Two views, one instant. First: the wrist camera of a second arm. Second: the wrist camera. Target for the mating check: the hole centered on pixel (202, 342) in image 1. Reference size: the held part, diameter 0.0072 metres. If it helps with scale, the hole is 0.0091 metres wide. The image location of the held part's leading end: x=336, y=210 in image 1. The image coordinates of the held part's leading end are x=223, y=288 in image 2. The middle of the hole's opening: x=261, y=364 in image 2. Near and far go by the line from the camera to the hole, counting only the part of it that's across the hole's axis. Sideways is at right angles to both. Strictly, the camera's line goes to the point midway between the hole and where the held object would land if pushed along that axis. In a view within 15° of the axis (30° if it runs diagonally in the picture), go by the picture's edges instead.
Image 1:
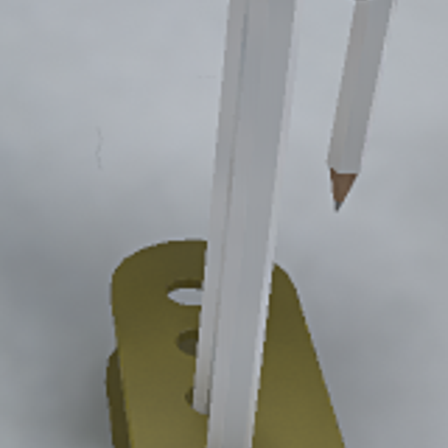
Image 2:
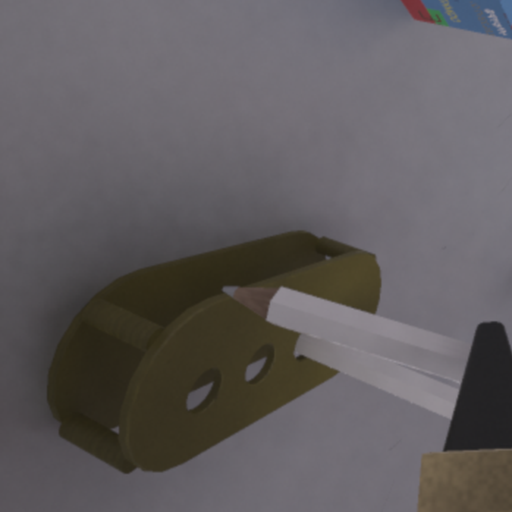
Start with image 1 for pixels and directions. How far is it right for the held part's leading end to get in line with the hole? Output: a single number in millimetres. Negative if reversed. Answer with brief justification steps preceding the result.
Leading end at x=336, y=210, hole at x=202, y=342
Gap along the axis ≈ 10.0 mm
Pushed straight in, it lands at x=330, y=255
Its miss has a component of 116.6 px right
Scale that way ≈ 5.49 px/mm
Offset = 116.6 / 5.49 = 21.2 mm
Answer: -21.2
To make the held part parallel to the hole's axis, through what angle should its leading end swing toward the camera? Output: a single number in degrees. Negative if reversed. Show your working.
If it were straight, the held part would be seen about 61° from end-on
It's seen about 51° from end-on
Its back end leans 61 - 51 = 10° toward the camera, so its leading end points away from the camera
Answer: 10
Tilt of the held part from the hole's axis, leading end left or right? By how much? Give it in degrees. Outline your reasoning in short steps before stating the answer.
Leading end at x=336, y=210
30 mm back along its center line: x=361, y=80
If it were straight, that would be at x=357, y=64
The difference has a component of 5.2 px right
At about 5.76 px/mm, that's 5.2 / 5.76 = 0.9 mm
Its back end leans asin(0.9 / 30) = 2° that way, so its leading end points left
Answer: Left, 2 degrees
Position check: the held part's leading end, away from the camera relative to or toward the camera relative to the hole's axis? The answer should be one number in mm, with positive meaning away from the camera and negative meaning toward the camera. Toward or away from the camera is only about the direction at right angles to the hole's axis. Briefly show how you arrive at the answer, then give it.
Image 1: leading end at x=336, y=210, hole at x=202, y=342
Image 2: leading end at x=223, y=288, hole at x=261, y=364
Let g be the gap along the axis, d the offset away from image 1's camera, and s the offset to the right in image 1
s ≈ 21.3 mm
In image 1 it looks 27.2 mm out along the axis: 0.82 g + 0.56 d - 0.03 s = 27.2
In image 2 it looks -12.9 mm out along the axis: 0.84 g - 0.51 d - 0.18 s = -12.9
Solving: g = 10.3 mm, d = 34.7 mm
Answer: 34.7
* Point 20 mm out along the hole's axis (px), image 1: x=211, y=245
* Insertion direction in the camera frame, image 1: [-0.01, 0.83, 0.55]
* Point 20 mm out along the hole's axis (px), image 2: x=331, y=395
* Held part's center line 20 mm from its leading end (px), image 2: x=319, y=318
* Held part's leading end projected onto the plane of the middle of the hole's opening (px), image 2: x=184, y=272
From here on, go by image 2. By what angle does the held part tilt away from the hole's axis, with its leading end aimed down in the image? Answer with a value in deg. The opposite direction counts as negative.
5
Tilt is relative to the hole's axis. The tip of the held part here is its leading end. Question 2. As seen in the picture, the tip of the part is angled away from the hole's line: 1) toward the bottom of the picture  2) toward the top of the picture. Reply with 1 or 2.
1
